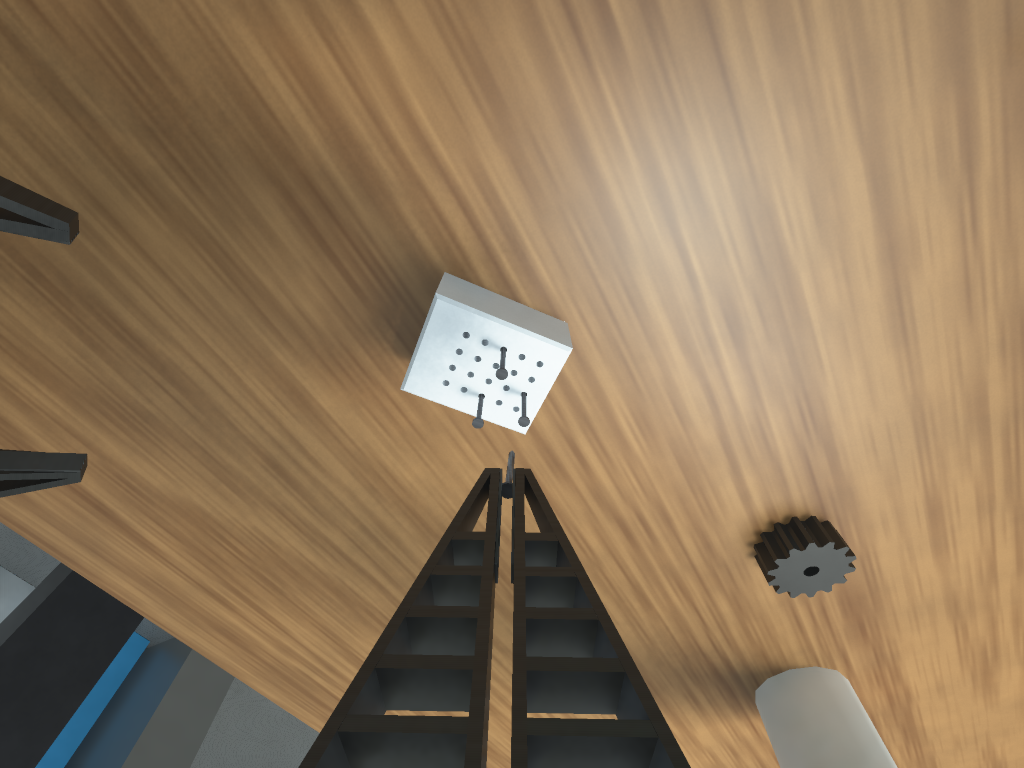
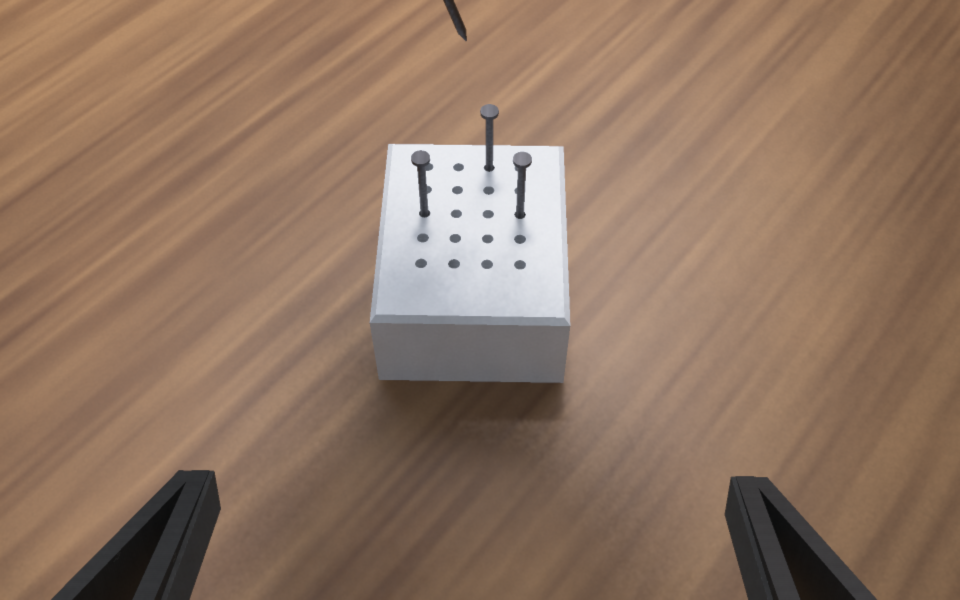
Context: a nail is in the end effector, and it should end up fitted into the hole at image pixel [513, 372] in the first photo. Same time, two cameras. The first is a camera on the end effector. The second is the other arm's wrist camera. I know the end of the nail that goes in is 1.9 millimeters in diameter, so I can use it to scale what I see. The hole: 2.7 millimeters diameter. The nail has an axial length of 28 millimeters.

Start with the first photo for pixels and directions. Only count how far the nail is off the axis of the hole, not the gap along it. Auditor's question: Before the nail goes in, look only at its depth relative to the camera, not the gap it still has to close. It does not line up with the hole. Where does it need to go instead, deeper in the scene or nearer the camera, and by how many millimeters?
Nearer the camera, 2.9 mm
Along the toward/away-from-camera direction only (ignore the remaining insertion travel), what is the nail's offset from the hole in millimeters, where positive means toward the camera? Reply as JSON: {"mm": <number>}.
{"mm": -2.9}
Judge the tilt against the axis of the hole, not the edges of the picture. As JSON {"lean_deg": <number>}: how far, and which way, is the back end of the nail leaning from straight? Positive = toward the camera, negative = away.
{"lean_deg": 17.9}
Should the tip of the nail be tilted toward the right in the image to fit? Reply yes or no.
no
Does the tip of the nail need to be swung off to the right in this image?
No.
